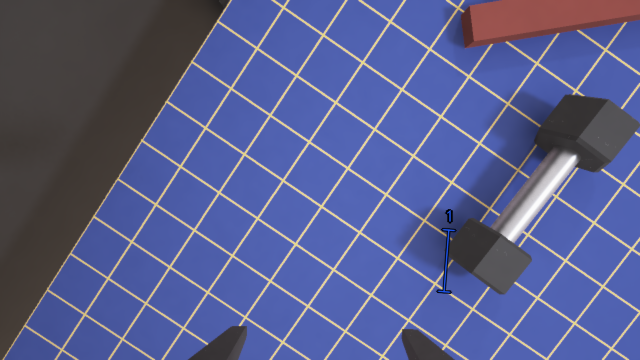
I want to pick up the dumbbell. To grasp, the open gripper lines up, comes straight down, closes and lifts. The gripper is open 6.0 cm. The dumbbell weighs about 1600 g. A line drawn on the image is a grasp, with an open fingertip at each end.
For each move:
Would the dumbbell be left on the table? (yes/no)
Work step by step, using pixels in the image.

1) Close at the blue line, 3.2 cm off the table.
Open fingertips: [444, 291] and [448, 230]
Way in: clear.
The fingers overlap it by 0.7 cm from their tips.
They only catch its edge, so the first finger pushes it aside.
Answer: yes
